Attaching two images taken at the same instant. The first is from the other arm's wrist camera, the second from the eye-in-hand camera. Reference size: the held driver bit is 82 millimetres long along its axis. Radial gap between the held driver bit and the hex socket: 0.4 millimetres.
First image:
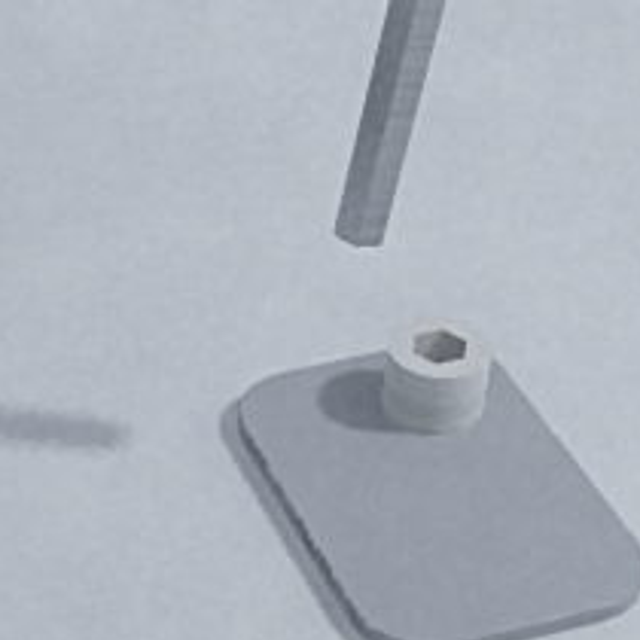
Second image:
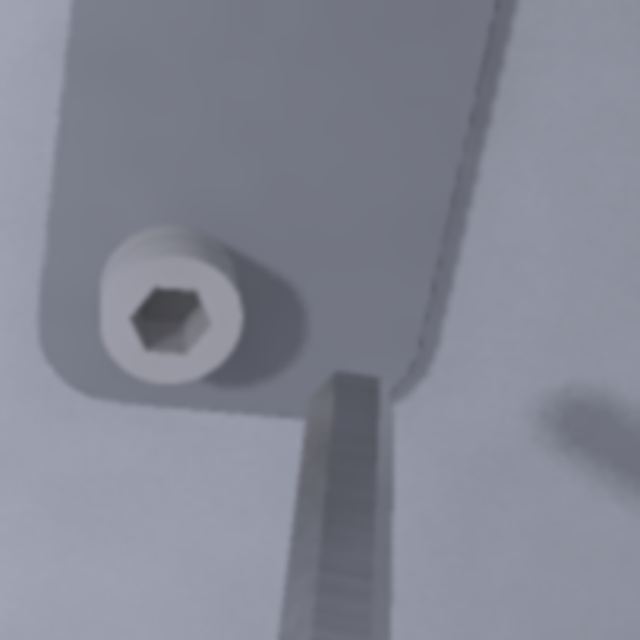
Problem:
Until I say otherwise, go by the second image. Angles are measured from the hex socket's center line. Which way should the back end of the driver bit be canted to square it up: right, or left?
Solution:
It should be canted right.

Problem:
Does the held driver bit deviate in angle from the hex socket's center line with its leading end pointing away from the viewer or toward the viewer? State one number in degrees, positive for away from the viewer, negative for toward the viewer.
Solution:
4

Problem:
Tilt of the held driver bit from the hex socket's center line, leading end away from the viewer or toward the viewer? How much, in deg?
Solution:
away, 4°

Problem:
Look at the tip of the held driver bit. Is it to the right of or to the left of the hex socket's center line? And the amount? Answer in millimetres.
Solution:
right, 13 mm
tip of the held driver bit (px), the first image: (358, 235)
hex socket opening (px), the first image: (439, 346)
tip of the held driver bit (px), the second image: (351, 404)
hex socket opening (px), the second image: (170, 321)
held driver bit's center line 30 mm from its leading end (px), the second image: (339, 574)
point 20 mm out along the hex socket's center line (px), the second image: (178, 410)
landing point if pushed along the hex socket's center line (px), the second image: (324, 314)
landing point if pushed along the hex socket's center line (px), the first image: (345, 376)
